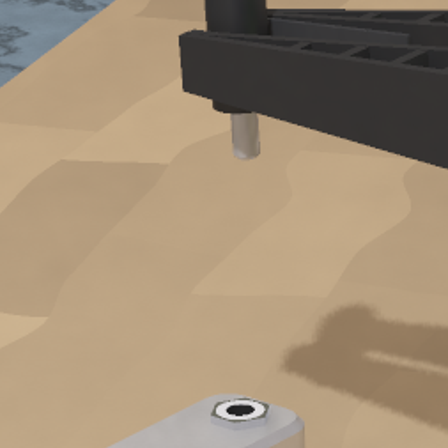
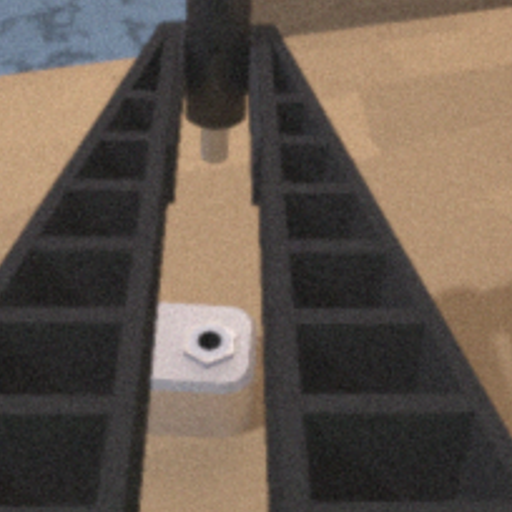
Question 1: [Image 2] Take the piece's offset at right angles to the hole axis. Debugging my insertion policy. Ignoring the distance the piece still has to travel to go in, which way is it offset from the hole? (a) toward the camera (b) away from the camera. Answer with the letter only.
a
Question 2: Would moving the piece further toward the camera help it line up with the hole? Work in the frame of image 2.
No
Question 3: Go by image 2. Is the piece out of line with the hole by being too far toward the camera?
Yes
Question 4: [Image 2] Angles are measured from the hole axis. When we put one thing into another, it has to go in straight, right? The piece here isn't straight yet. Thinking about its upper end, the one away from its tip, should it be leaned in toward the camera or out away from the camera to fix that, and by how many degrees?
In toward the camera, 4 degrees.
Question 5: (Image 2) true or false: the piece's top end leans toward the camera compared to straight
false
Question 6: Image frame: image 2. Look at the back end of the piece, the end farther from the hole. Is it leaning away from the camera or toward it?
Away
